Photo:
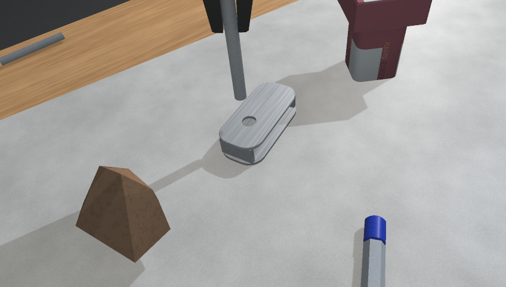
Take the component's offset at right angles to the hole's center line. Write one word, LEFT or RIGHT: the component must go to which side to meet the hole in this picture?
RIGHT

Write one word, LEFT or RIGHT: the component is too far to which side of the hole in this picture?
LEFT

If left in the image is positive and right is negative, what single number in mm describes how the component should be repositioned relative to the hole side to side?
-2.8 mm

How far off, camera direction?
1.6 mm too far from the camera.

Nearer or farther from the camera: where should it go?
nearer

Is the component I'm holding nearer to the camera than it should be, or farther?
It's farther than it should be.
